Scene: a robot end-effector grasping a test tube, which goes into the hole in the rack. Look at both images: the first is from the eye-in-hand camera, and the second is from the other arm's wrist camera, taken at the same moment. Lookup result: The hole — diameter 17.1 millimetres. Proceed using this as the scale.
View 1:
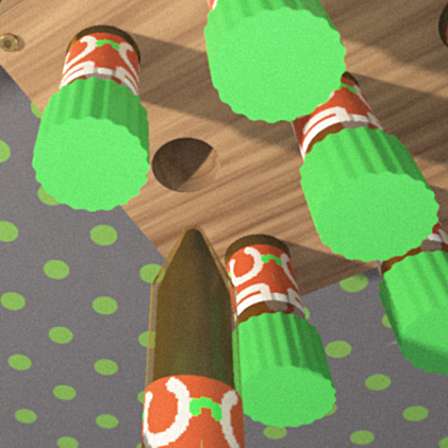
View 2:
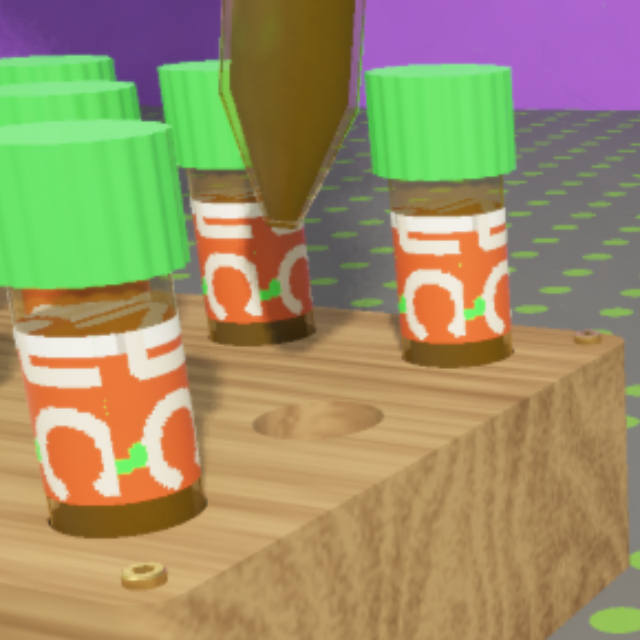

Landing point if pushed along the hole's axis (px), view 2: [304, 421]
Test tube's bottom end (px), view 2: [282, 225]
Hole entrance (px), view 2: [318, 419]
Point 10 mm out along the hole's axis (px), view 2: [310, 345]
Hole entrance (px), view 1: [186, 165]
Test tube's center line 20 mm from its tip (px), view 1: [193, 315]
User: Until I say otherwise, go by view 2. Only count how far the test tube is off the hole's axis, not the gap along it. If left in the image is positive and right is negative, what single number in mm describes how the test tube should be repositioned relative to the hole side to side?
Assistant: -1.8 mm
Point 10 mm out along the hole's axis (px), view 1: [188, 191]
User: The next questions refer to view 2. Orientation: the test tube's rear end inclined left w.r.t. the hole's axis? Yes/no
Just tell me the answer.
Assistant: No
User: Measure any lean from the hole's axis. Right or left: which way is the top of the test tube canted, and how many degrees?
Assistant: Right, 10 degrees
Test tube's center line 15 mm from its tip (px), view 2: [289, 100]
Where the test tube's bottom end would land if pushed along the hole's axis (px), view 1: [186, 159]
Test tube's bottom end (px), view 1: [193, 231]
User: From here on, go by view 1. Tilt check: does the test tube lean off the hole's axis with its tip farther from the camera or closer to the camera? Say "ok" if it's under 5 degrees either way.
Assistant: Closer
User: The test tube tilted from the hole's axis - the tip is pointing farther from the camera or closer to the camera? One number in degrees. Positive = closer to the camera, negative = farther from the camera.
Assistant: 8
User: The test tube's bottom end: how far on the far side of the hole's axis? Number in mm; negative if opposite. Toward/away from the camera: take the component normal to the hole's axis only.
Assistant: -1.8
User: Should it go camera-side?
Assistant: No.
